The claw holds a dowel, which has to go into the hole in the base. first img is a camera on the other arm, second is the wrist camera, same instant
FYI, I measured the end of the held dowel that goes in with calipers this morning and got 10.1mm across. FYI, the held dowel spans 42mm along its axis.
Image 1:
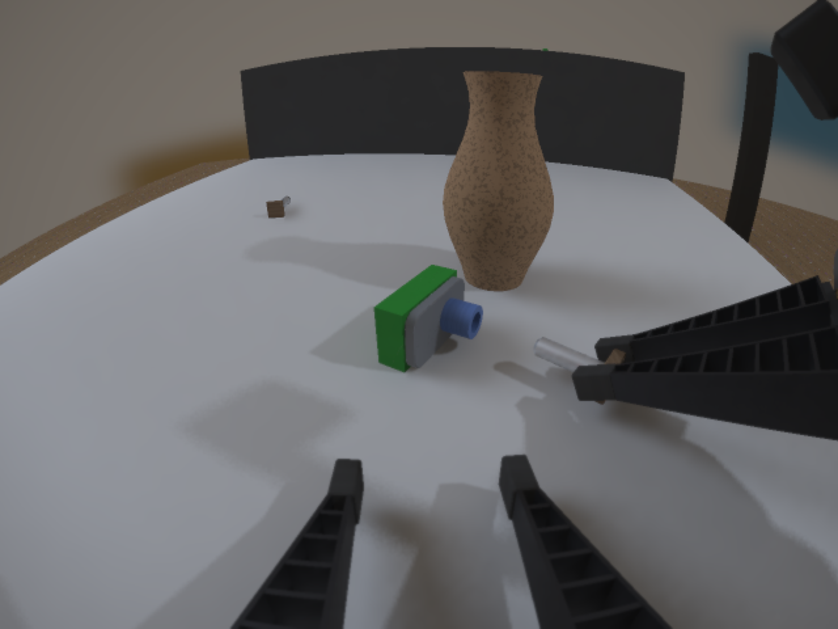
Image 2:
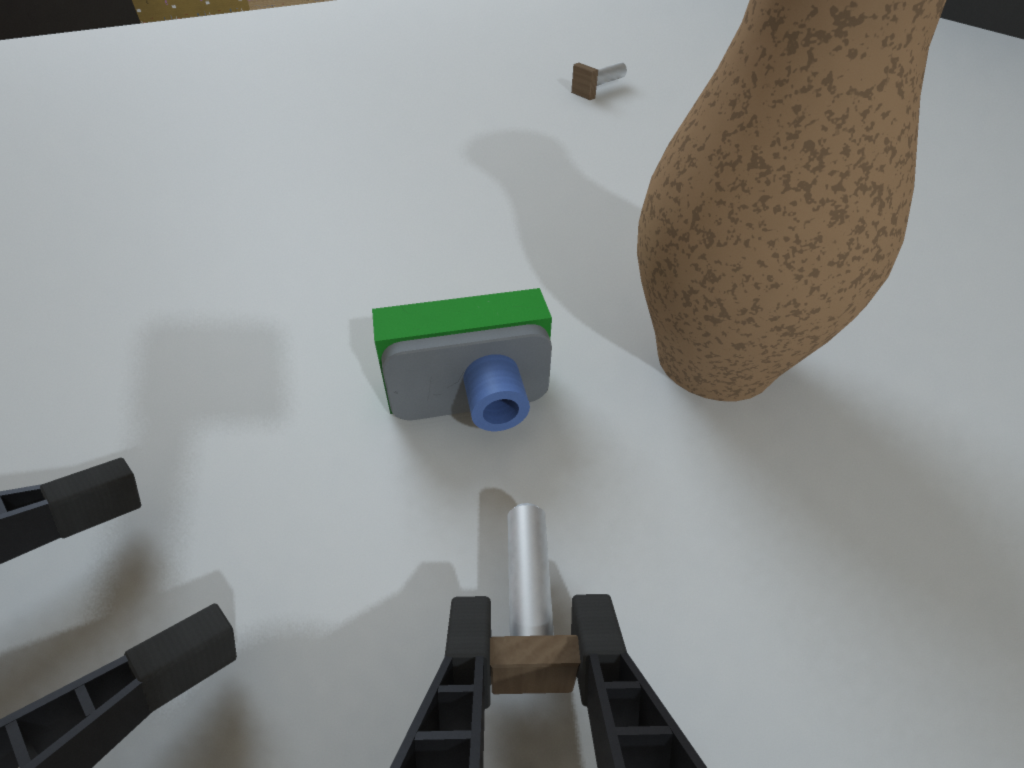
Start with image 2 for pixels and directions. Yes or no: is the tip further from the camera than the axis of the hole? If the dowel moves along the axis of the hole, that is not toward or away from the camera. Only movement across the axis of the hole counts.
yes
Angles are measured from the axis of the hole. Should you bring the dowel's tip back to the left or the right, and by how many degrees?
The left, 10.7°
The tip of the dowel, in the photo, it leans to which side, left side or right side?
right
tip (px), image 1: (536, 344)
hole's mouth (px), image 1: (475, 322)
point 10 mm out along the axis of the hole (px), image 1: (493, 327)
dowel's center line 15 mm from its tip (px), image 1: (563, 356)
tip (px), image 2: (526, 509)
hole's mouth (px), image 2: (500, 411)
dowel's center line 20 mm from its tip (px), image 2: (529, 581)
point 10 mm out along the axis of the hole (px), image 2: (507, 437)
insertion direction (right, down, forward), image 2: [-0.21, -0.70, 0.68]
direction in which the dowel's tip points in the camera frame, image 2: [-0.02, -0.72, 0.69]
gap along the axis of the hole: 33.1 mm
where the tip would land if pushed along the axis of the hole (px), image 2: (501, 417)
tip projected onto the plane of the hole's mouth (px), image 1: (475, 326)
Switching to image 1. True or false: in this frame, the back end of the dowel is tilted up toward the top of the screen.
False
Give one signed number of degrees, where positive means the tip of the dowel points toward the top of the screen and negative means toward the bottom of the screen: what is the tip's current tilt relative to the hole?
6.3
